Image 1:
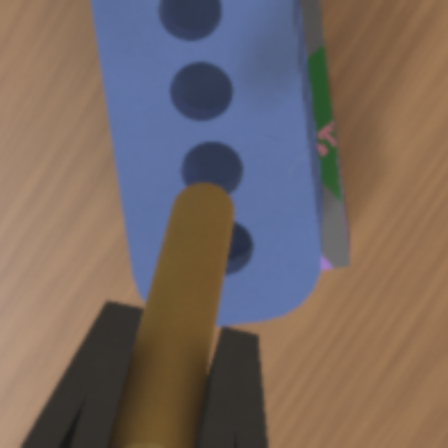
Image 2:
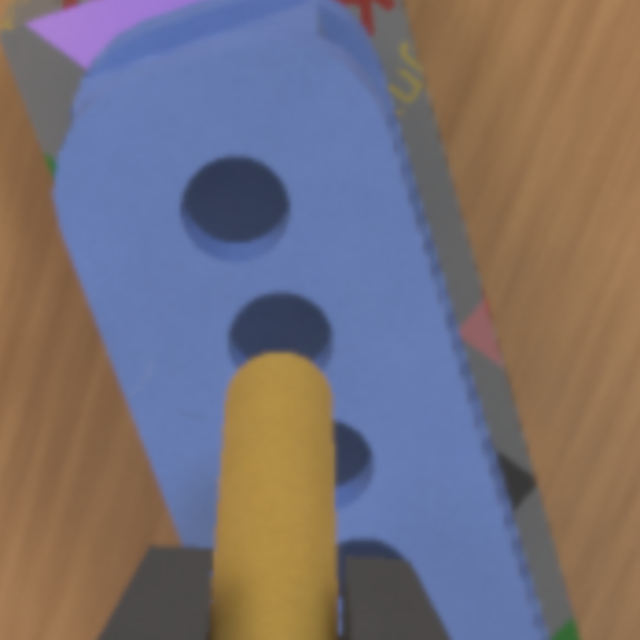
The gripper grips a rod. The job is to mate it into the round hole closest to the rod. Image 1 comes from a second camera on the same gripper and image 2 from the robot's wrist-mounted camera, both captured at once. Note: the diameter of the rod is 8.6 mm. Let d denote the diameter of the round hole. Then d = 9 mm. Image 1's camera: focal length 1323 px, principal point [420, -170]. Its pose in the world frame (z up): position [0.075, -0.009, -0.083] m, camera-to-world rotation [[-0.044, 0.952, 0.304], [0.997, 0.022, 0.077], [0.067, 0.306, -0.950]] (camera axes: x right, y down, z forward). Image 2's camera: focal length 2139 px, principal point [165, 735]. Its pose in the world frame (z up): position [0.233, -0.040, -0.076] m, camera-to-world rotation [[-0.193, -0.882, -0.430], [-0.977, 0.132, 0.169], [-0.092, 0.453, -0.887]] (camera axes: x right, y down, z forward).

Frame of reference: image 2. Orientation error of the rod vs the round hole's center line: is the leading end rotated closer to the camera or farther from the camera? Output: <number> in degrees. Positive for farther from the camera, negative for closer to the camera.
0
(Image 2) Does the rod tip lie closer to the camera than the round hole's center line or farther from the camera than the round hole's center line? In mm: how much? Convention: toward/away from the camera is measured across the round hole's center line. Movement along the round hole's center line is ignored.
closer, 0.1 mm
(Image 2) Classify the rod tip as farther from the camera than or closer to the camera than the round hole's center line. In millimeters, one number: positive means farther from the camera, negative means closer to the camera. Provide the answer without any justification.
-0.1
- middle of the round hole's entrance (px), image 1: [212, 170]
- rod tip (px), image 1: [203, 212]
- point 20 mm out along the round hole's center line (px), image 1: [197, 238]
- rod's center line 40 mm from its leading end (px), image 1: [163, 390]
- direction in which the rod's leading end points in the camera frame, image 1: [-0.06, -0.19, 0.98]
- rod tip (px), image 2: [278, 402]
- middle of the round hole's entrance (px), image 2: [280, 342]
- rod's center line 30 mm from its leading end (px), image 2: [274, 587]
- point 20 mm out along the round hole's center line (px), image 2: [278, 445]
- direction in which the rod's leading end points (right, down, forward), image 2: [0.05, -0.55, 0.83]
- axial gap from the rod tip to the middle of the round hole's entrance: 12.4 mm
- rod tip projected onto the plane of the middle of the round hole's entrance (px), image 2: [280, 340]
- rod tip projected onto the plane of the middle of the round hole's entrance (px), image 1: [212, 171]
